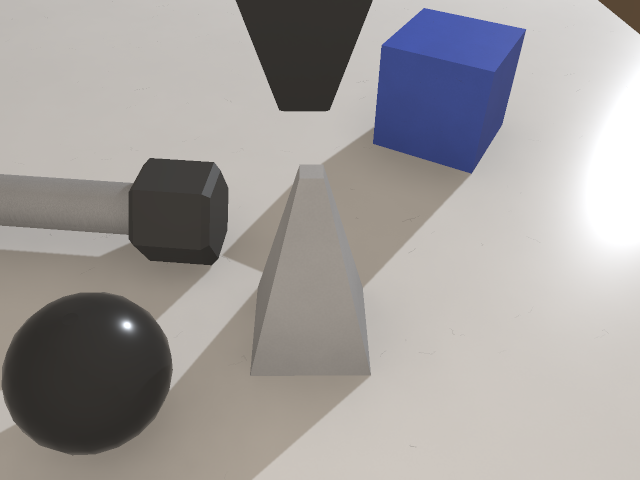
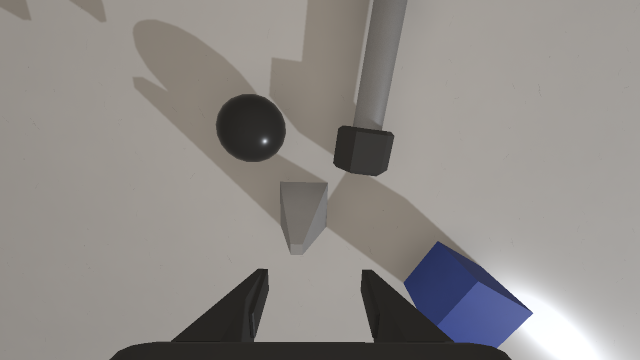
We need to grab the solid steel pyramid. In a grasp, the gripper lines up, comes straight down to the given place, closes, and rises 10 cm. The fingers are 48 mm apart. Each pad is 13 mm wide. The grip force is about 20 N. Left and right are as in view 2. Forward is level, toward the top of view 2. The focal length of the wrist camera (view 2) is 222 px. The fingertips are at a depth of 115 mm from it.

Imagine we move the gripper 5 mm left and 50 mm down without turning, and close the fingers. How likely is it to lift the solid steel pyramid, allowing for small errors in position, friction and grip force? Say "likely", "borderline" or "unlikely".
borderline
